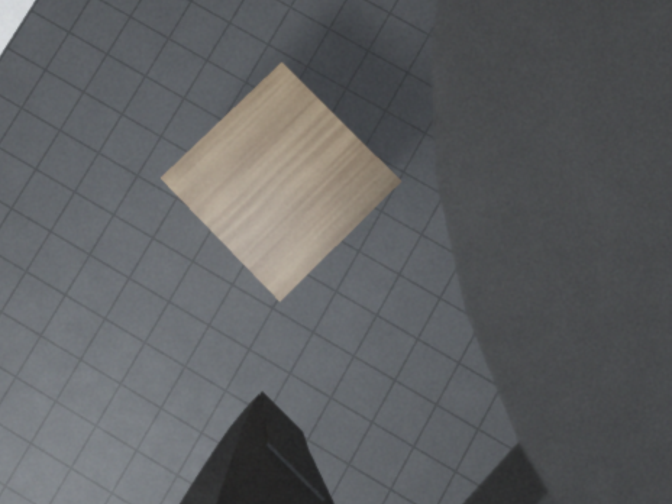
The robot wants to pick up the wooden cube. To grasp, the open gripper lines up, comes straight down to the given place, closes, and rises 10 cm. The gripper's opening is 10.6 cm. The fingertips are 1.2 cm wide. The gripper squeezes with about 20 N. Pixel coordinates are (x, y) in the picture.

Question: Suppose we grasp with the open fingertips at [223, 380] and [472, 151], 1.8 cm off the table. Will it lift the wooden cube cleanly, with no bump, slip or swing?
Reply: No
